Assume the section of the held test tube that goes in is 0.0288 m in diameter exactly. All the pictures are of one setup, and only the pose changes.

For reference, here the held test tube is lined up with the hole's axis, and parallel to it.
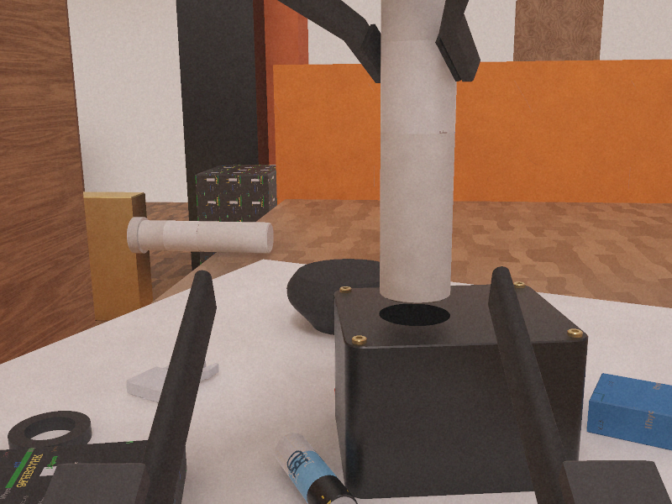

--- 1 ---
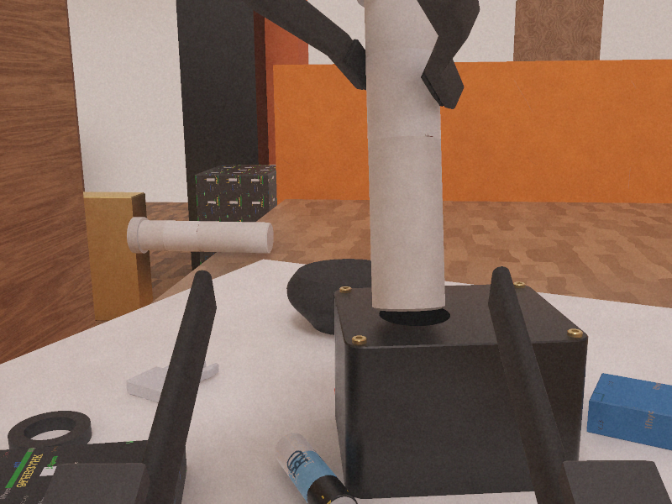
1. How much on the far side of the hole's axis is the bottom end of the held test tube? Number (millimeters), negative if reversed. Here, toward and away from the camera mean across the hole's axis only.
-10.9

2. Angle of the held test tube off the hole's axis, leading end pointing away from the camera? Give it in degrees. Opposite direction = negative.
-13

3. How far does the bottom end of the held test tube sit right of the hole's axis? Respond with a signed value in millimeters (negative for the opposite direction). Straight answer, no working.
-2.4

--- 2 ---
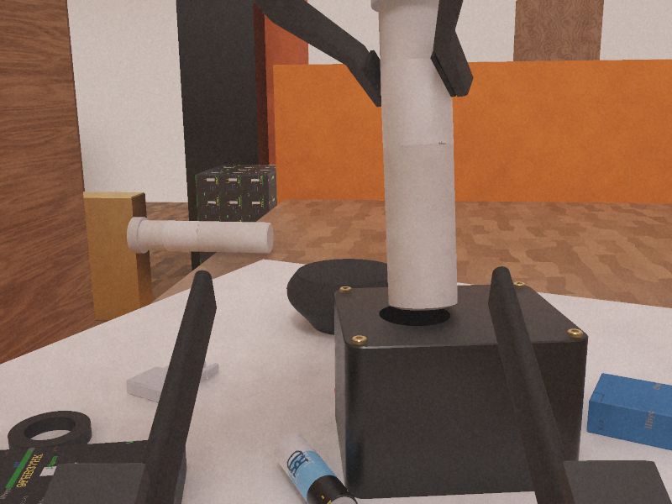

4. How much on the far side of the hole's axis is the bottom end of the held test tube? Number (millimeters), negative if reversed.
6.1

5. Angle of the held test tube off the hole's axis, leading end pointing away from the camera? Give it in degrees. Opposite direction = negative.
-8

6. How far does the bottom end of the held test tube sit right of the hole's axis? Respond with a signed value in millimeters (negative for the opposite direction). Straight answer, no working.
3.4

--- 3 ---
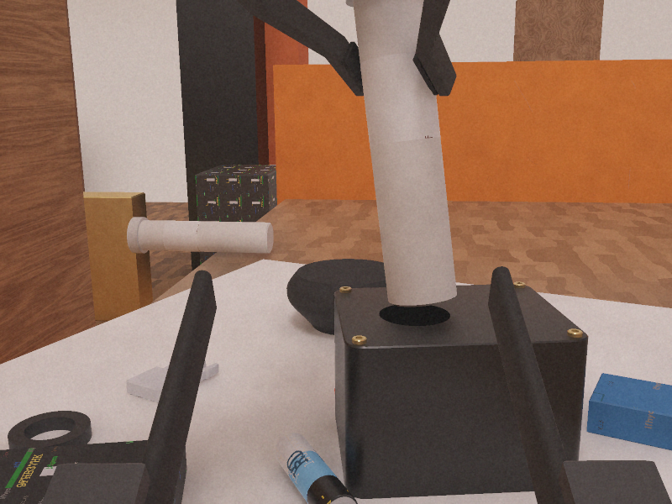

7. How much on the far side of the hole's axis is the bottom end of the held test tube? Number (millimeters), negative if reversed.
6.1

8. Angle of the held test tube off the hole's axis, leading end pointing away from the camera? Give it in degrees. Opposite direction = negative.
-5

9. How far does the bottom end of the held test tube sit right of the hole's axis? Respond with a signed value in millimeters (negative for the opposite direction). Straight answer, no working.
3.3

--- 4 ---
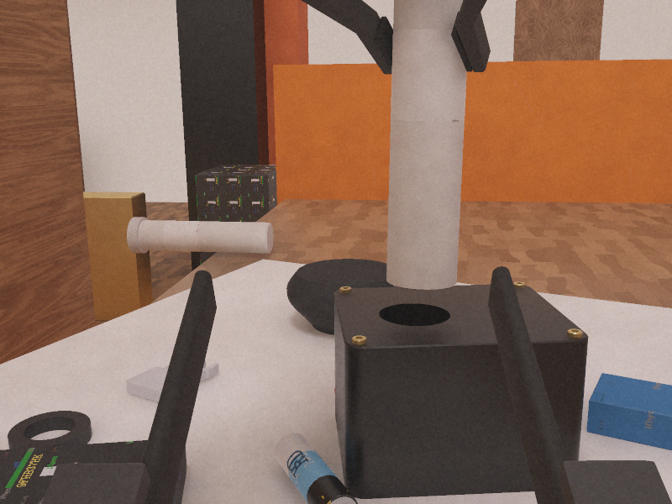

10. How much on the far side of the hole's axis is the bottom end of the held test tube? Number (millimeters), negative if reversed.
3.4

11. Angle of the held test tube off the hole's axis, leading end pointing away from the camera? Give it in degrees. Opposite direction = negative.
-2

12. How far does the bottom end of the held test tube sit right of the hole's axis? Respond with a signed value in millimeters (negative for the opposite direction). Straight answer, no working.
2.5

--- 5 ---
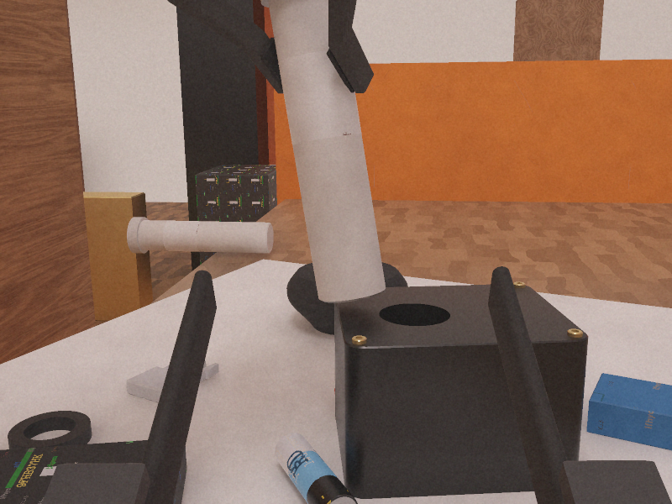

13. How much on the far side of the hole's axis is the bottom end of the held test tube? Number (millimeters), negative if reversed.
6.9

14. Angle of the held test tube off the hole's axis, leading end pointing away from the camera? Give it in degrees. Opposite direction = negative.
-5

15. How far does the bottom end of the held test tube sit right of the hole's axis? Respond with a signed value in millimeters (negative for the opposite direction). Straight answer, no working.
-25.8
